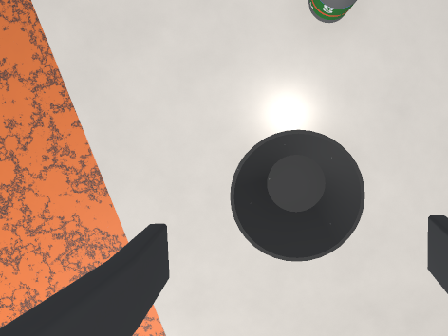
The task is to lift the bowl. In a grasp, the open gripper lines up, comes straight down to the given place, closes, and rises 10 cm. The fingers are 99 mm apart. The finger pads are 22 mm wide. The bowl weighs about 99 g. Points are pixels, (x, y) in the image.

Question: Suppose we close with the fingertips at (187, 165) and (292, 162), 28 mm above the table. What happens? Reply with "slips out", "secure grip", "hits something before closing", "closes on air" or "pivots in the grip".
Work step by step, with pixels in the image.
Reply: Way in: clear.
The fingers overlap it by 19 mm from their tips.
Width at the pads: 20 mm
Once gripped, the pads press on it about 20° from head-on.
Weight: about 99 g
Center of mass: (296, 188), 53 mm horizontally from the middle of where it's gripped
That's more twist than the pads can resist.
Answer: pivots in the grip
